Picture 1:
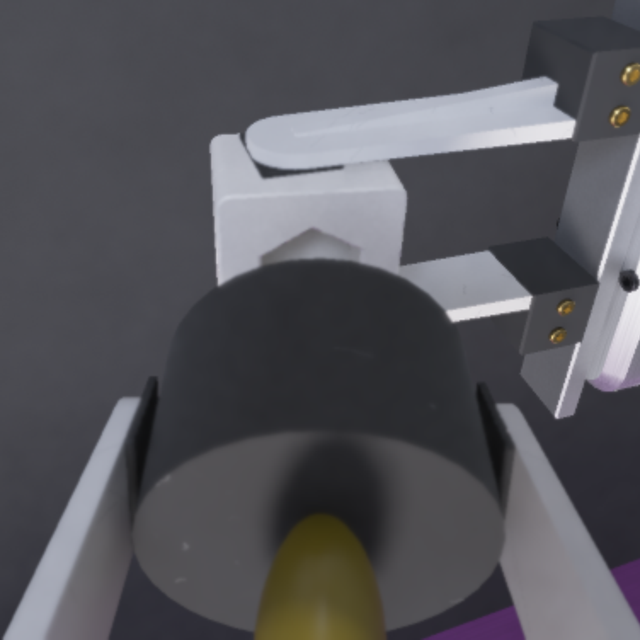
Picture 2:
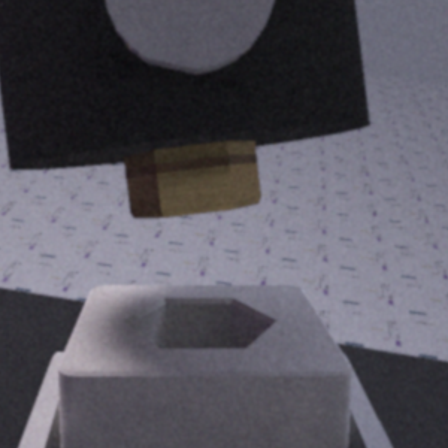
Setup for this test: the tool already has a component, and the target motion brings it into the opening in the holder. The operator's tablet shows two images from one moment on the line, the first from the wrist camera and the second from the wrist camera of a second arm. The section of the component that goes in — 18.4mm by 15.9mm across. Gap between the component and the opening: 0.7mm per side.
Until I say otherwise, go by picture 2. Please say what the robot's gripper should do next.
Tilt the component's tail end 7.2 degrees to the right and 8.6 degrees toward the viewer, pivoting on its tip. Shift the component 0.6 mm to the right and 1.8 mm toward the viewer. Then push it straight in.

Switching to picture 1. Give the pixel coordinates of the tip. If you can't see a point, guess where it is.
(315, 339)

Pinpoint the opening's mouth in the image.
(311, 278)

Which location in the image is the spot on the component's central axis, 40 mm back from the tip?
(318, 606)

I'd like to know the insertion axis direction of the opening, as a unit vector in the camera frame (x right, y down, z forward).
[-0.15, -0.53, 0.83]

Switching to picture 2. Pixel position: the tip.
(196, 211)

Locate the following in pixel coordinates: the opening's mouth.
(200, 320)

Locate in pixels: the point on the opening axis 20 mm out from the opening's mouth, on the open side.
(201, 178)

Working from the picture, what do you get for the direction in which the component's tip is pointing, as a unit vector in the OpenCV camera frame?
[0.12, 0.99, 0.00]

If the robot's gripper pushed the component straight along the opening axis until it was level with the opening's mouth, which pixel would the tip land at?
(196, 315)

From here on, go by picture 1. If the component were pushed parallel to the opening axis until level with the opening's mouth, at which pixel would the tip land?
(300, 282)
